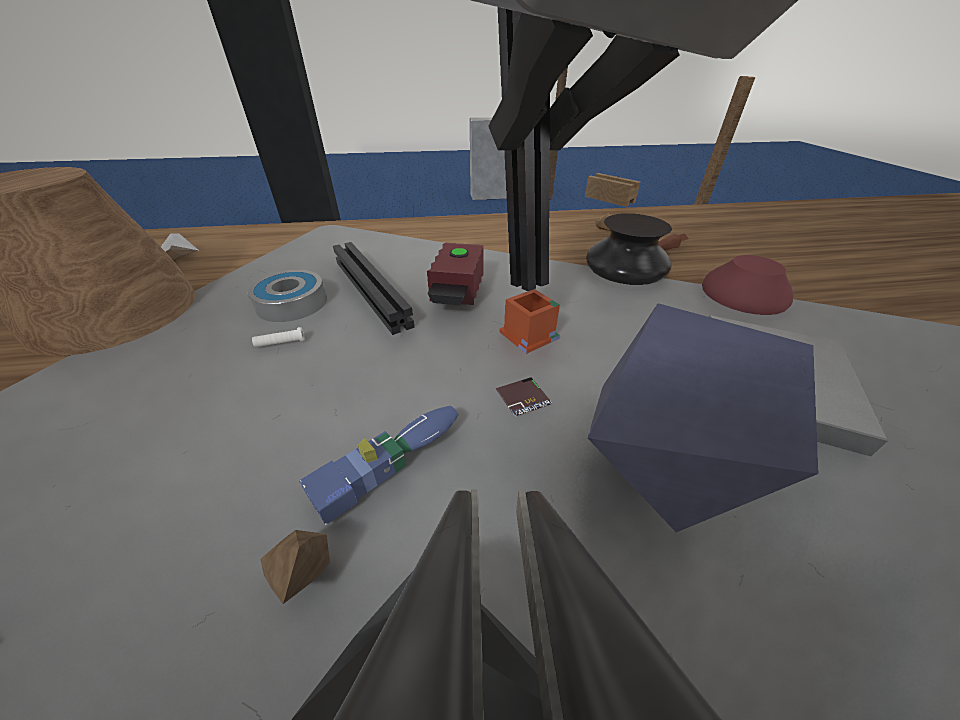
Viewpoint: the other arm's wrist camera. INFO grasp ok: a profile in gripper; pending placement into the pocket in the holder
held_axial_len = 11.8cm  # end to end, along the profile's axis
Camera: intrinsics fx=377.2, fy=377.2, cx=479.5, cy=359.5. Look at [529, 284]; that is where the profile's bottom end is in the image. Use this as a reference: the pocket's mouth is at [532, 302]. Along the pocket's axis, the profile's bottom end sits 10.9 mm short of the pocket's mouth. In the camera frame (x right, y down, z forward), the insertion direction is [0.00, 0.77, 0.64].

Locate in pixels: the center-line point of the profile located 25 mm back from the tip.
[528, 239]

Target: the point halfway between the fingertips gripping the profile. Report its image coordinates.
[526, 138]

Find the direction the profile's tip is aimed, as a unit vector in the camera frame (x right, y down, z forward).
[0.09, 0.85, 0.52]

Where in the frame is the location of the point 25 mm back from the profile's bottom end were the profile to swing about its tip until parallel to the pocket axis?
[533, 241]

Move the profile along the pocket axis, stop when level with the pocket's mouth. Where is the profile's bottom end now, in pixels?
[527, 301]

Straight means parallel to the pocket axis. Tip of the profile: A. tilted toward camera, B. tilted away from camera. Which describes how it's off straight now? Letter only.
A

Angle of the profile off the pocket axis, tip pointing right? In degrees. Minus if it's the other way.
6

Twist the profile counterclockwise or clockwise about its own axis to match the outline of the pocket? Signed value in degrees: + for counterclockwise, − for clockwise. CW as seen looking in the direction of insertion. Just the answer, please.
0

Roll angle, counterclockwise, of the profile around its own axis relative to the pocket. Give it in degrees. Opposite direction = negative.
0
